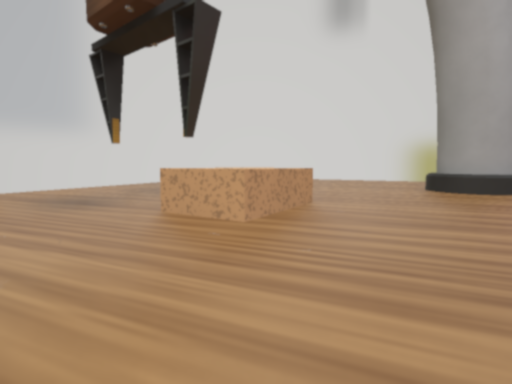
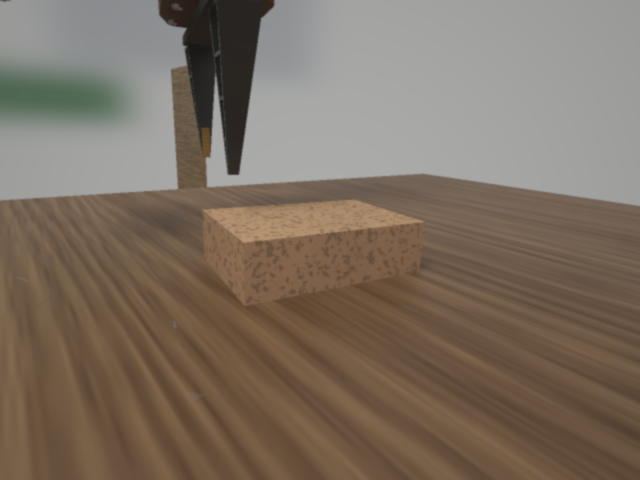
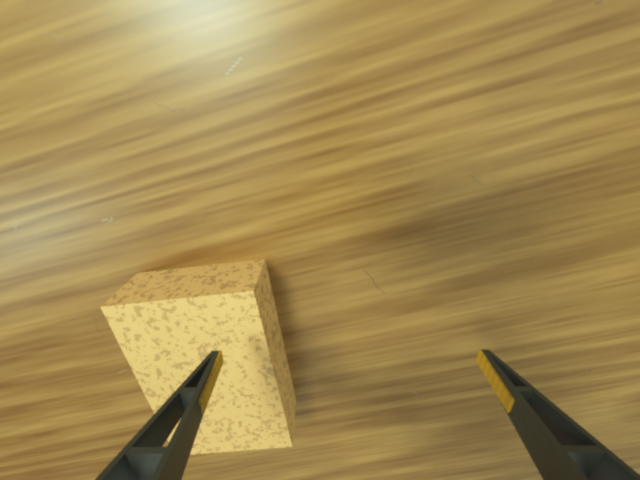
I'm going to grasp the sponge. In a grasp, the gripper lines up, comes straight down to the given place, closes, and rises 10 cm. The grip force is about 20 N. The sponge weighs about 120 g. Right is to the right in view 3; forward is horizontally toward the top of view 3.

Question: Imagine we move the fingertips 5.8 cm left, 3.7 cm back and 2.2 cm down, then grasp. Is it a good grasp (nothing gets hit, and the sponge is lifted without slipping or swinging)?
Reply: Yes
